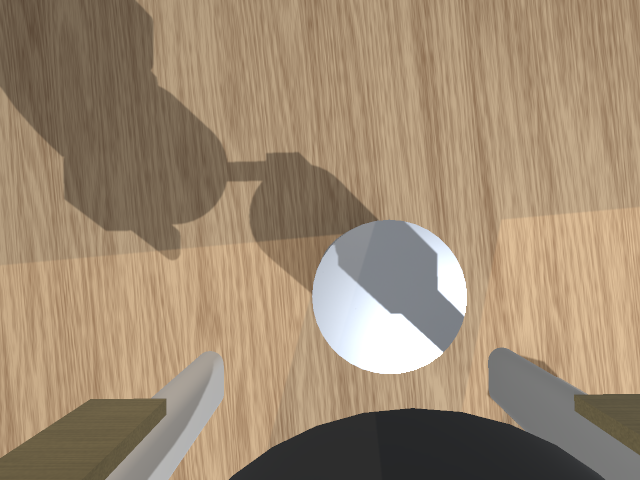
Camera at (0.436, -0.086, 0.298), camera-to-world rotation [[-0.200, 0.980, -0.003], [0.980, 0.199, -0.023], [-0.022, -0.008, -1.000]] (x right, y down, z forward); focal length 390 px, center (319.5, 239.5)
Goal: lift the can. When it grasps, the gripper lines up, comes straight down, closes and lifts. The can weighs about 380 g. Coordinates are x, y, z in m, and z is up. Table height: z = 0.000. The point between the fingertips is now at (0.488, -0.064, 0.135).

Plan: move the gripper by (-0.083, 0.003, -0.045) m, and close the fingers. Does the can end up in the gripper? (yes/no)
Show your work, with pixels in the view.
Open fingertips: (282, 197) and (488, 193)
Their height above the table: 0.090 m
Way in: clear.
Between the pads: nothing. They close 0.002 m to the side of it.
Answer: no

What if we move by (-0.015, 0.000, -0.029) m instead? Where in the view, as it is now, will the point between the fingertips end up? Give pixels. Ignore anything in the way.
(357, 326)

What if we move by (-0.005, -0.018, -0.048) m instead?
(318, 330)

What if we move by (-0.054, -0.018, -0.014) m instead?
(338, 241)

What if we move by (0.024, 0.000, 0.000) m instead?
(343, 433)

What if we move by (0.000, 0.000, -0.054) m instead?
(348, 342)

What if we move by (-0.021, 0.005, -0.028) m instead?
(368, 316)

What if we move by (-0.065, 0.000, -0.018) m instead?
(380, 225)

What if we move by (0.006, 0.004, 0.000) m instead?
(361, 393)
